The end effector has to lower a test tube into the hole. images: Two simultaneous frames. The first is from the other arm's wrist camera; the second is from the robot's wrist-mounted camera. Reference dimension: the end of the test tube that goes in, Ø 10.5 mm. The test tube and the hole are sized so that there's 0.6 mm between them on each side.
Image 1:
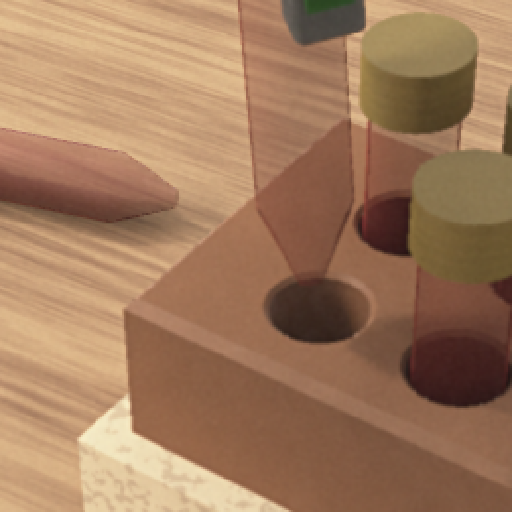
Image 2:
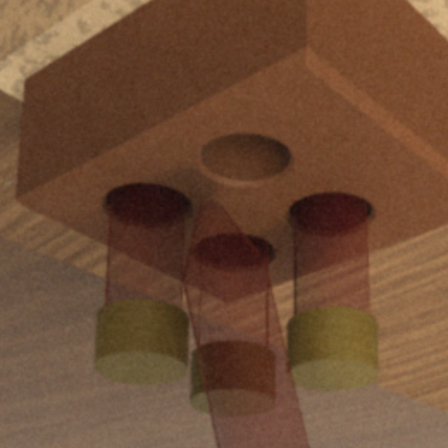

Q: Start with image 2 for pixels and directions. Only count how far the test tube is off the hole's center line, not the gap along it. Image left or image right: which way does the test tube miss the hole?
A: Image left

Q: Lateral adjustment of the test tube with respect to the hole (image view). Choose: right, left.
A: Right

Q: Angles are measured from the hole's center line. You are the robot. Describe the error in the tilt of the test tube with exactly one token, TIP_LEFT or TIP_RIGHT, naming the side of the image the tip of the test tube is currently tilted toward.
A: TIP_LEFT

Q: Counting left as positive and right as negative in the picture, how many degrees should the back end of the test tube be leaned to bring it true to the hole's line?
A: 12°

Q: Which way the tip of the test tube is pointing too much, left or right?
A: It points too much to the left.

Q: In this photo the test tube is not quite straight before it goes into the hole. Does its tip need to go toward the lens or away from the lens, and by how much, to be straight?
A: Toward the lens, 2°

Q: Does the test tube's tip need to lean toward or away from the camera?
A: It needs to lean toward the camera.

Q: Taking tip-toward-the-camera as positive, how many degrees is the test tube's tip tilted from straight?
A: -2 degrees

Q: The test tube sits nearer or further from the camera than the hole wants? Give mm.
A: Nearer, 2.2 mm.

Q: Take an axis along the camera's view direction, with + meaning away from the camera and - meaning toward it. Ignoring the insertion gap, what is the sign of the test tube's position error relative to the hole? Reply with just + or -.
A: -
